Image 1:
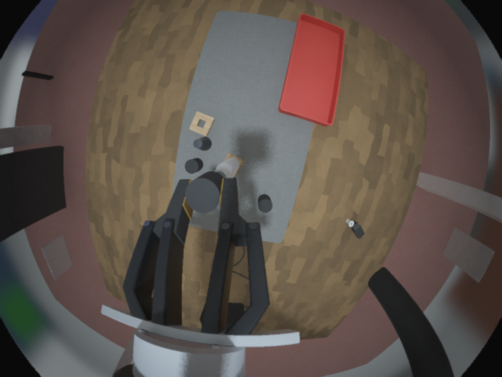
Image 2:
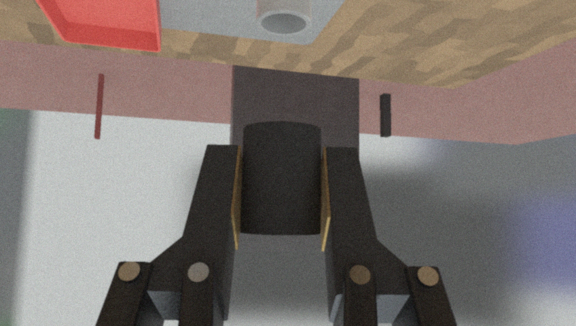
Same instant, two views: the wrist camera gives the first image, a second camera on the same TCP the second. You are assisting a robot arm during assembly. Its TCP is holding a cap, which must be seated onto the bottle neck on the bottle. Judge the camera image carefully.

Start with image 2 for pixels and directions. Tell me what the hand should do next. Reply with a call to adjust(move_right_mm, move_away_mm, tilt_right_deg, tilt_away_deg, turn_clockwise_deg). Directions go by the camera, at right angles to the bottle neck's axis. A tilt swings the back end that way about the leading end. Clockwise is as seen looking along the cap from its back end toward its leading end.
adjust(-0.3, -0.2, 0, 0, 0)
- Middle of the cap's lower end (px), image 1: [212, 185]
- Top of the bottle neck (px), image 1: [219, 178]
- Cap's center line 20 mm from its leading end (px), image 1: [206, 191]
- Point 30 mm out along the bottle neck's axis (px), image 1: [213, 184]
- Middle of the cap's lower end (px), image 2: [282, 129]
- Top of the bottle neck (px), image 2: [283, 24]
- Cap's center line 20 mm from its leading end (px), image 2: [281, 194]
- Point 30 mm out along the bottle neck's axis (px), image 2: [281, 117]
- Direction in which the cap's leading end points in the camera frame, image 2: [0.02, -0.99, 0.11]
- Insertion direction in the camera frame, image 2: [0.02, -0.99, 0.11]
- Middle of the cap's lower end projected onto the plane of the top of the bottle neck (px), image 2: [284, 24]
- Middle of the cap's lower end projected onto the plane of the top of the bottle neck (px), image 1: [219, 178]
